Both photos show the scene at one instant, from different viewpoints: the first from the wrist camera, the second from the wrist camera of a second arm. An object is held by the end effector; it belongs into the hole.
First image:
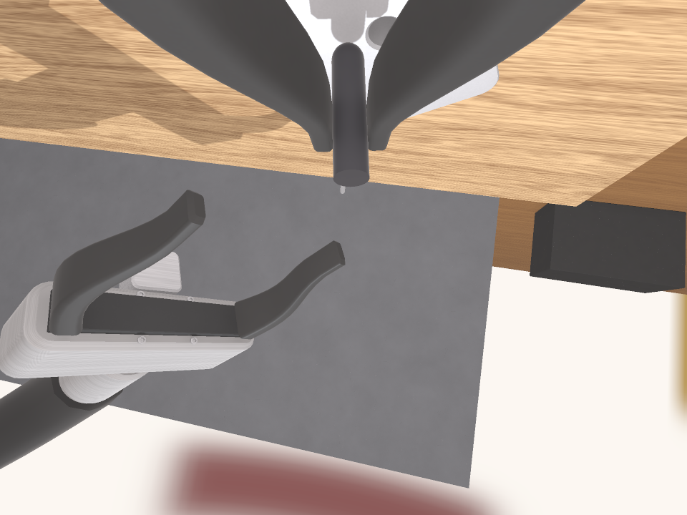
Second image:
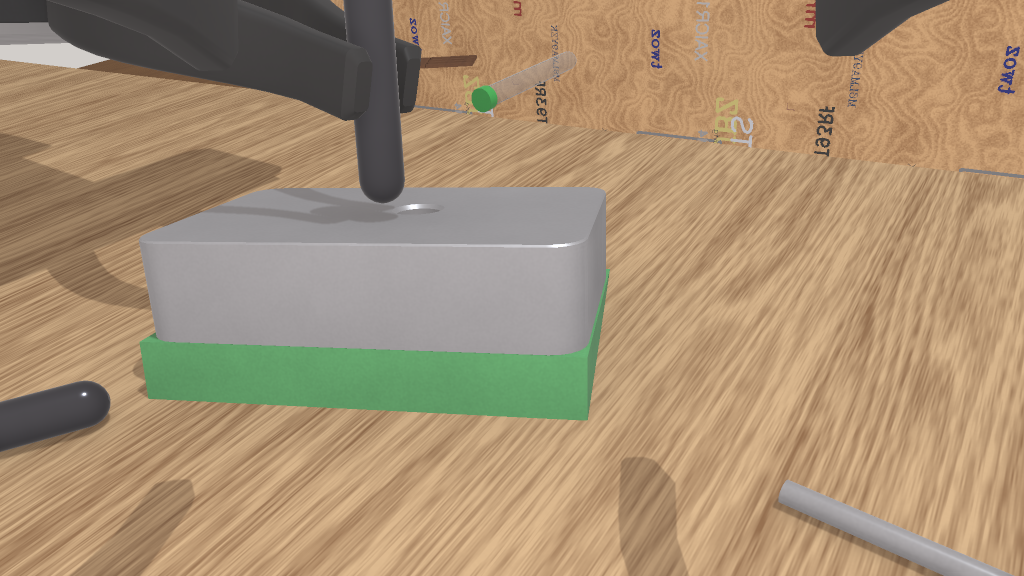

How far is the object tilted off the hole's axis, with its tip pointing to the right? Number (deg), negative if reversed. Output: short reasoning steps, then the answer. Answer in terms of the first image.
Tip at (347, 48)
30 mm back along its center line: (349, 123)
If it were straight, that would be at (348, 123)
The difference has a component of 1.0 px to the right
At about 3.09 px/mm, that's 1.0 / 3.09 = 0.3 mm
Its tail end leans asin(0.3 / 30) = 1° that way, so its tip points to the left
Final answer: -1
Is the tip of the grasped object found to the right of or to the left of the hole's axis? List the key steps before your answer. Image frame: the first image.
Tip at (347, 48), hole at (385, 34)
Gap along the axis ≈ 4.2 mm
Pushed straight in, it lands at (347, 38)
Its miss has a component of 38.3 px to the left
Scale that way ≈ 2.9 px/mm
Offset = 38.3 / 2.9 = 13.2 mm
Final answer: Left
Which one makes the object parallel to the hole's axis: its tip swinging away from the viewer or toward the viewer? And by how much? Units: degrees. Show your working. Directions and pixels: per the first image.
Tip at (347, 48)
30 mm back along its center line: (349, 123)
If it were straight, that would be at (348, 123)
The difference has a component of 0.0 px toward the viewer
At about 1.92 px/mm, that's 0.0 / 1.92 = 0.0 mm
Its tail end leans asin(0.0 / 30) = 0° that way
Final answer: 0°
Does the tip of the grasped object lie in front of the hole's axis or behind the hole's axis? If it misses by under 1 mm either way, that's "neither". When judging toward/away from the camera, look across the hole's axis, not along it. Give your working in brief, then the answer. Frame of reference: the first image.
The first image: tip at (347, 48), hole at (385, 34)
The second image: tip at (383, 202), hole at (418, 209)
Let g be the gap along the axis, d the offset away from the first image's camera, and s the offset to the right in the first image
s ≈ -13.2 mm
In the first image it looks 2.6 mm out along the axis: 0.69 g + 0.73 d + 0.05 s = 2.6
In the second image it looks 2.2 mm out along the axis: 0.98 g - 0.13 d + 0.15 s = 2.2
Solving: g = 4.3 mm, d = 0.4 mm
Final answer: neither
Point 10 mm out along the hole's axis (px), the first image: (386, 58)
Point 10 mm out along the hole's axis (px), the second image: (415, 171)
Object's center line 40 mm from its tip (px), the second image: (370, 34)
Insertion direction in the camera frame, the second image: [0.04, 0.95, 0.31]
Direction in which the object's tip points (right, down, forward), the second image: [0.03, 0.95, 0.30]
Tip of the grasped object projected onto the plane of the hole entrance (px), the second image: (385, 219)
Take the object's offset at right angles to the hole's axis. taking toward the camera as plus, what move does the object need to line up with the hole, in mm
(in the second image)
-10.0 mm
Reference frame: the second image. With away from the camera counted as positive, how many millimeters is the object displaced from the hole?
-10.0 mm
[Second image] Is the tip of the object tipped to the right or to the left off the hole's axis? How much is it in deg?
0°
